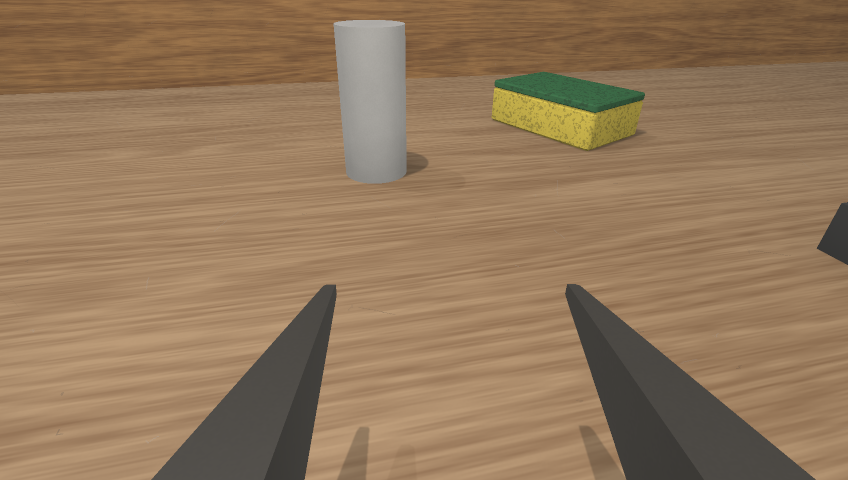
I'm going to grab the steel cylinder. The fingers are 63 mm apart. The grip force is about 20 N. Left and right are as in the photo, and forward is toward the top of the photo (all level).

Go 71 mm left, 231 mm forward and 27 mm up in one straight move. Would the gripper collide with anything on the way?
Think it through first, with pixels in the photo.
Path of the gripper's tip: (451, 289) to (331, 48)
Height above the table: 50 mm to 77 mm
After 197 mm, a finger hits the steel cylinder at (394, 72).
Answer: Yes
